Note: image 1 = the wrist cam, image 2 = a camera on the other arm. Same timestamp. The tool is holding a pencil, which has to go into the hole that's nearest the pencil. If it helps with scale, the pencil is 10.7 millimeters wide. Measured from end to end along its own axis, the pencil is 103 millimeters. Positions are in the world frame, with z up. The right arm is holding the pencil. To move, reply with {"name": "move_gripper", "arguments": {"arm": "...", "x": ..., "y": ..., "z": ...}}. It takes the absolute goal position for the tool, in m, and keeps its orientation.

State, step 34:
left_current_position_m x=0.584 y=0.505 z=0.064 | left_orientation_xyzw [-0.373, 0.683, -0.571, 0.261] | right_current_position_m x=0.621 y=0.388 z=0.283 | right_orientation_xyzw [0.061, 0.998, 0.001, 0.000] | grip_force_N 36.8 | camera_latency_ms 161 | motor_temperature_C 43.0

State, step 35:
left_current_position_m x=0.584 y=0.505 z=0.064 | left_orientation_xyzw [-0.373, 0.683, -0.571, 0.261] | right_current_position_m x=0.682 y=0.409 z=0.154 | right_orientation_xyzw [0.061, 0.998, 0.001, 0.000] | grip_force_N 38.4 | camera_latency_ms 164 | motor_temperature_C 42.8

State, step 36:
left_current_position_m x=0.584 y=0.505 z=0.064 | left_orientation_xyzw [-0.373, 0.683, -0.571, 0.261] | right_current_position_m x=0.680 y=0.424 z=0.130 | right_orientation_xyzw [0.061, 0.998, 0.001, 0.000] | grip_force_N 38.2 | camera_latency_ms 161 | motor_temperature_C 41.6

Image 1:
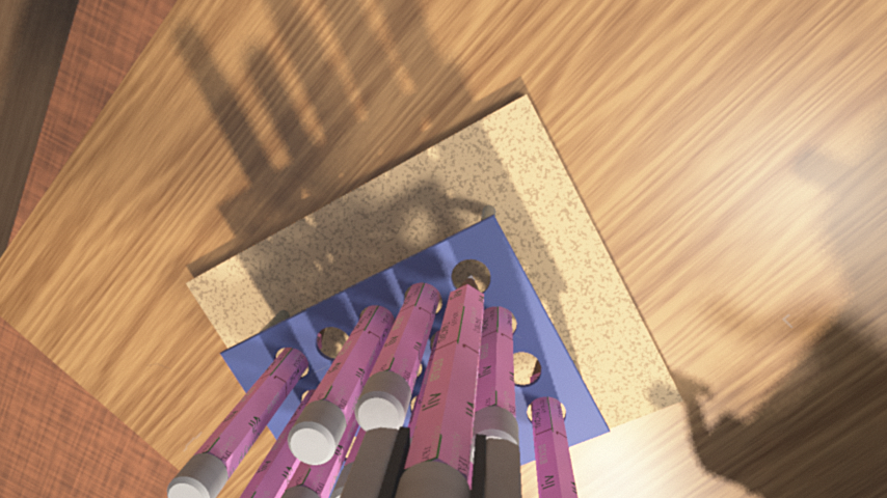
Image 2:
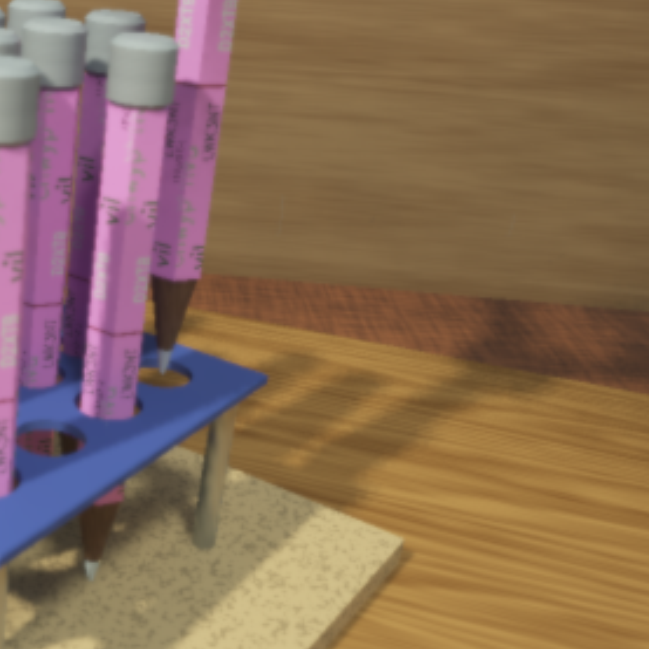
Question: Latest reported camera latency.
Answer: 161 ms

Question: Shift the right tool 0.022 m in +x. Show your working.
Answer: Now at x=0.680 y=0.424 z=0.130
Move by x=0.022 y=0.000 z=0.000
x: 0.680 + 0.022 = 0.702
y: 0.424 + 0.000 = 0.424
z: 0.130 + 0.000 = 0.130
Answer: {"name": "move_gripper", "arguments": {"arm": "right", "x": 0.702, "y": 0.424, "z": 0.130}}

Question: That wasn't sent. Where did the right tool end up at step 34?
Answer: x=0.621 y=0.388 z=0.283
